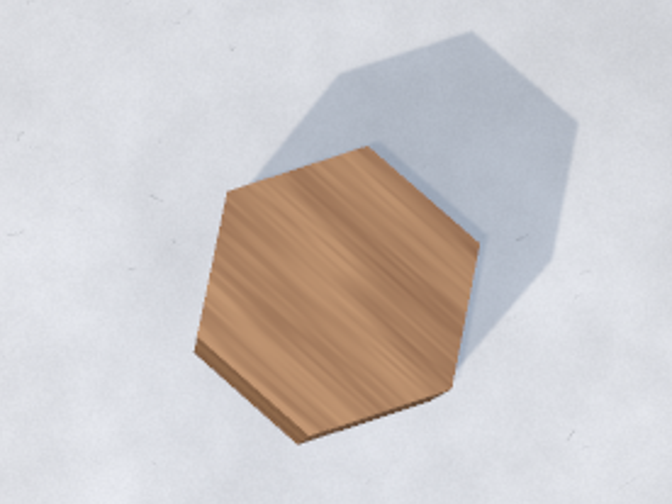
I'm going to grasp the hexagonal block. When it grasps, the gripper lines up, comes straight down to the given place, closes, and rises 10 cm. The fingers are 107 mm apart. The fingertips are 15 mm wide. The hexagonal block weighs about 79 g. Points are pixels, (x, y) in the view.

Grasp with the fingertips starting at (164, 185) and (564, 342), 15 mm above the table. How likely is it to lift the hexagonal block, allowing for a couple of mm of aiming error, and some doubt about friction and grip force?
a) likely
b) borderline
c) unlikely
a
